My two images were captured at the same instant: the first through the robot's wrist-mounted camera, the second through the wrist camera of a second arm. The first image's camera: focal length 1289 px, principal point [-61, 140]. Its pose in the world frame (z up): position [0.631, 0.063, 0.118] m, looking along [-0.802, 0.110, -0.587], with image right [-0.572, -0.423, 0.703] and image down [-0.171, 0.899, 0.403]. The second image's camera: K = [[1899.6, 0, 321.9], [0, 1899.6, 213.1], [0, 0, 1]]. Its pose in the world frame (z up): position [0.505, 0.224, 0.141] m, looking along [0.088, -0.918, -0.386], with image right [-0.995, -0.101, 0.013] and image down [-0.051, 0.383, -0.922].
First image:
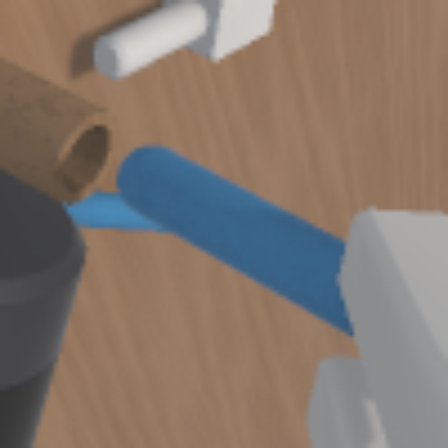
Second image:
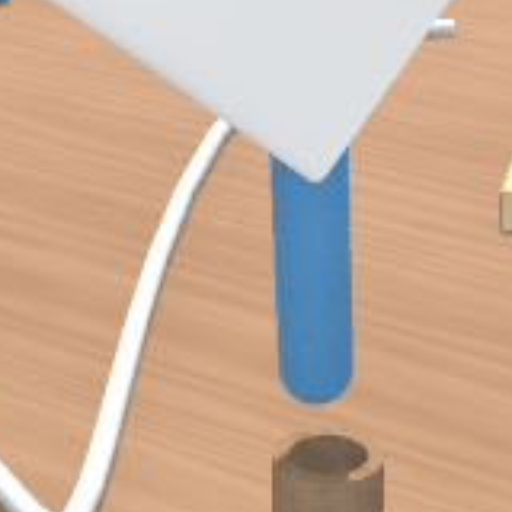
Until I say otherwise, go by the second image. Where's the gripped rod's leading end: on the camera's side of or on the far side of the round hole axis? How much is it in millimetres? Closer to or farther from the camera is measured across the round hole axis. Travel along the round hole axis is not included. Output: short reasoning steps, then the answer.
The second image: leading end at [317, 400], round hole at [328, 454]
The first image: leading end at [125, 165], round hole at [87, 158]
Let g be the gap along the axis, d the offset away from the second image's camera, and s the offset to the right in the second image
s ≈ -1.1 mm
In the second image it looks 4.9 mm out along the axis: 0.87 g + 0.5 d = 4.9
In the first image it looks -1.1 mm across the axis (down is positive): -0.98 d - 0.18 s = -1.1
Solving: g = 4.9 mm, d = 1.3 mm
So: far side, 1.3 mm

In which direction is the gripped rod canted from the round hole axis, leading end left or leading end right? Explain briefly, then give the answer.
Leading end at [317, 400]
20 mm back along its center line: [310, 198]
If it were straight, that would be at [319, 197]
The difference has a component of 9.2 px left
At about 11.46 px/mm, that's 9.2 / 11.46 = 0.8 mm
Its back end leans asin(0.8 / 20) = 2° that way, so its leading end points right
So: right

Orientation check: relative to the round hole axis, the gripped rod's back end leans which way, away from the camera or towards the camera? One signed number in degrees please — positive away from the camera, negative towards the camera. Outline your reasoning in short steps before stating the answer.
Leading end at [317, 400]
20 mm back along its center line: [310, 198]
If it were straight, that would be at [319, 197]
The difference has a component of 0.9 px towards the camera
At about 4.34 px/mm, that's 0.9 / 4.34 = 0.2 mm
Its back end leans asin(0.2 / 20) = 1° that way, so its leading end points away from the camera
So: -1

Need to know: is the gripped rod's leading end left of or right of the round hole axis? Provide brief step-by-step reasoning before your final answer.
Leading end at [317, 400], round hole at [328, 454]
Gap along the axis ≈ 4.9 mm
Pushed straight in, it lands at [316, 447]
Its miss has a component of 12.0 px left
Scale that way ≈ 10.87 px/mm
Offset = 12.0 / 10.87 = 1.1 mm
So: left
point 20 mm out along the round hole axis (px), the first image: [256, 248]
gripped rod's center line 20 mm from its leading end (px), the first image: [299, 261]
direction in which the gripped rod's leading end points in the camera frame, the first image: [-0.67, -0.41, 0.62]
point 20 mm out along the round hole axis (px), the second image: [331, 255]
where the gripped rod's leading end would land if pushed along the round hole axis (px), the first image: [86, 145]

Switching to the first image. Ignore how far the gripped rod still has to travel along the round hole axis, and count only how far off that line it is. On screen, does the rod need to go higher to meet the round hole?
No

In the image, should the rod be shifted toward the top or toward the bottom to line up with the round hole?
Toward the bottom

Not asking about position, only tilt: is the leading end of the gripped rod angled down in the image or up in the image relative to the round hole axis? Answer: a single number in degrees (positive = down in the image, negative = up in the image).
-1
